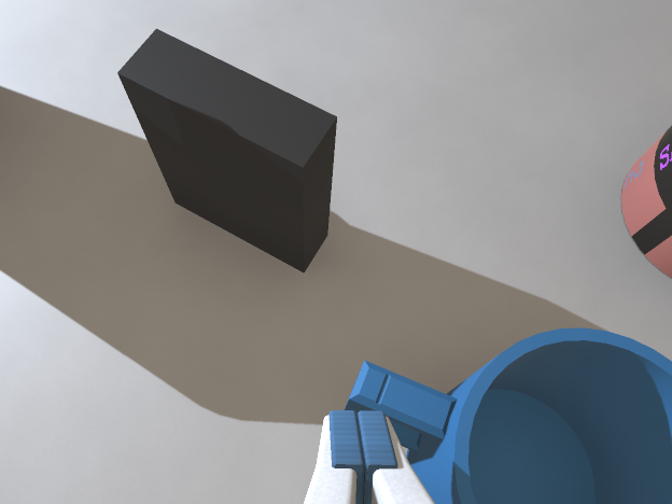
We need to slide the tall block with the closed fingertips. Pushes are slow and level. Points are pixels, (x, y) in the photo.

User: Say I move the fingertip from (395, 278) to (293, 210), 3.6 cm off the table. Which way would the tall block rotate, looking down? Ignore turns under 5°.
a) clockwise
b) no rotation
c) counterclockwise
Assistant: b
